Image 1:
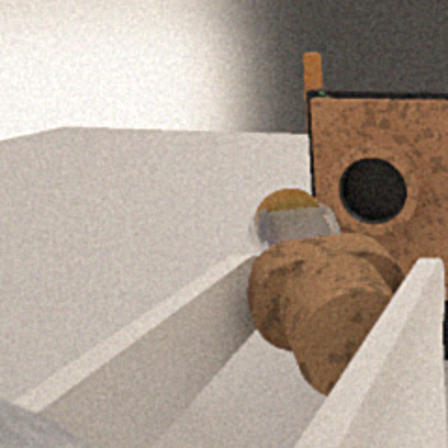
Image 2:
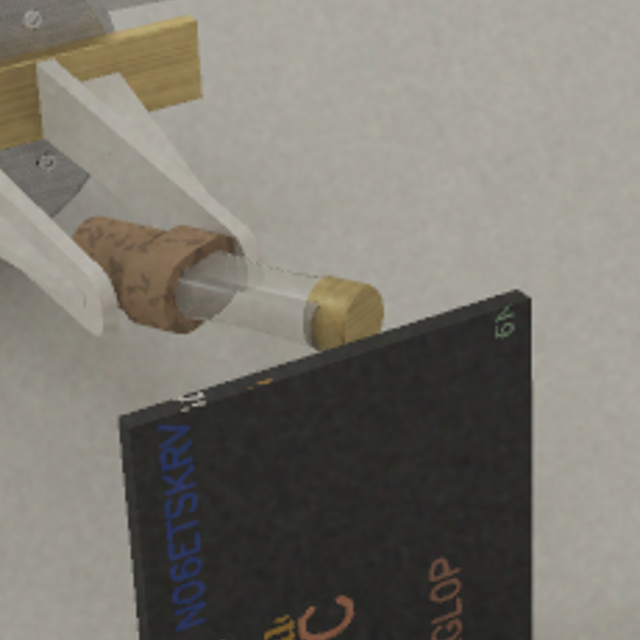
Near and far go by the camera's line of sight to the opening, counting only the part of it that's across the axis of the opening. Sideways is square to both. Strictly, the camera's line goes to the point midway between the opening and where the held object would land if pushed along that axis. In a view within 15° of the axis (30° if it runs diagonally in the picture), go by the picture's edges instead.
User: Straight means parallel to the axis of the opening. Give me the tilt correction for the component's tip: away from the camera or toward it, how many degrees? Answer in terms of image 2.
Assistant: Toward the camera, 16°
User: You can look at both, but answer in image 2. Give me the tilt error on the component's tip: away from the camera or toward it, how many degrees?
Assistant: Away from the camera, 16°
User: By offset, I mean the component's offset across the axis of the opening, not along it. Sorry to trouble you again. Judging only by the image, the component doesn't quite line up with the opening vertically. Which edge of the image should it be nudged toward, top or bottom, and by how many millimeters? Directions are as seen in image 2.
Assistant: Bottom, 9 mm
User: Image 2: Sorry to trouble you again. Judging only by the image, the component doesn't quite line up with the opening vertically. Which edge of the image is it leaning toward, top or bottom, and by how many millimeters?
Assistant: Top, 9 mm
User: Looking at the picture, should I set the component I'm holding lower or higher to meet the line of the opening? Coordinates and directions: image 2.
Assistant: lower
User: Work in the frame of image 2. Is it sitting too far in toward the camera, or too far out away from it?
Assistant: Too far out away from it
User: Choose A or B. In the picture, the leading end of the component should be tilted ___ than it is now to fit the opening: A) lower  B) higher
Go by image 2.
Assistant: A
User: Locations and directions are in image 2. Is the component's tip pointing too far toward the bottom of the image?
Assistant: No
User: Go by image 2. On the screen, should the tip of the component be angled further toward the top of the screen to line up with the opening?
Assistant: No
